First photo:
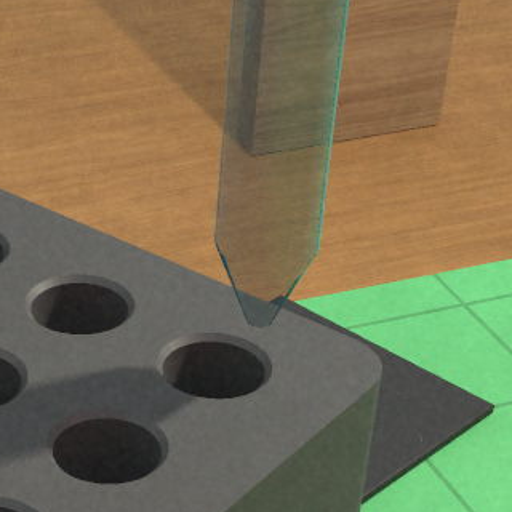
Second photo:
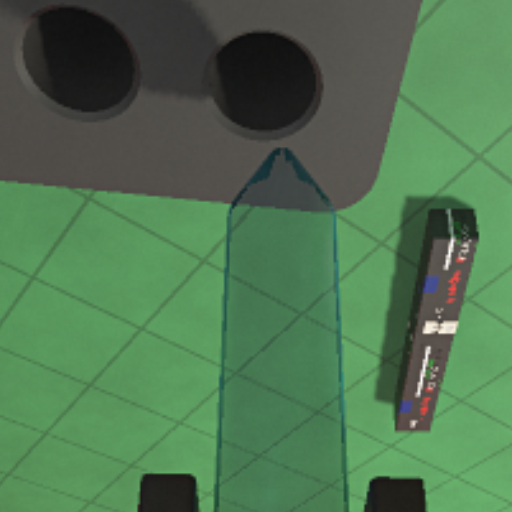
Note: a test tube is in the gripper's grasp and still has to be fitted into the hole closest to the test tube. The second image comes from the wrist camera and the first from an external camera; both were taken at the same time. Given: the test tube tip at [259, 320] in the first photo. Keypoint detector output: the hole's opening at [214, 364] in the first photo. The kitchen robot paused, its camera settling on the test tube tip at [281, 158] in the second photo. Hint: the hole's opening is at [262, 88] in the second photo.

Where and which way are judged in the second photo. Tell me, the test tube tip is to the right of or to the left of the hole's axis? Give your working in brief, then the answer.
Tip at [281, 158], hole at [262, 88]
Gap along the axis ≈ 8.9 mm
Pushed straight in, it lands at [281, 121]
Its miss has a component of 19.5 px to the right
Scale that way ≈ 6.41 px/mm
Offset = 19.5 / 6.41 = 3.0 mm
Answer: Right
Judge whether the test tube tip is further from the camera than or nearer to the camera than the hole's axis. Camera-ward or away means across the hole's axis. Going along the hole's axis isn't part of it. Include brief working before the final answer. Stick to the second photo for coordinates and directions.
The second photo: tip at [281, 158], hole at [262, 88]
The first photo: tip at [259, 320], hole at [214, 364]
Let g be the gap along the axis, d the offset away from the second photo's camera, and s the offset to the right in the second photo
s ≈ 3.0 mm
In the second photo it looks 9.6 mm out along the axis: 0.56 g + 0.83 d - 0.02 s = 9.6
In the first photo it looks 7.4 mm out along the axis: 0.82 g - 0.26 d + 0.51 s = 7.4
Solving: g = 8.9 mm, d = 5.6 mm
Answer: Further
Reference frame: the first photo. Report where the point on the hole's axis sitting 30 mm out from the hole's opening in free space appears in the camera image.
[227, 199]
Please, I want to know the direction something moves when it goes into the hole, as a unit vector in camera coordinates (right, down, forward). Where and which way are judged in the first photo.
[-0.01, 0.78, 0.63]
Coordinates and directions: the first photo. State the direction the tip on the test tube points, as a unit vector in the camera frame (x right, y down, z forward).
[-0.01, 0.78, 0.63]
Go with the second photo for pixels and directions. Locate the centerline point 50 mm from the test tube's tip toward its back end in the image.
[281, 423]
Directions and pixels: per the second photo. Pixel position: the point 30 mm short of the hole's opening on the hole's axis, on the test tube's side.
[260, 224]
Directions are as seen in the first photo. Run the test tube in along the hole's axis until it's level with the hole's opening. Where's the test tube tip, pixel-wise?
[254, 367]
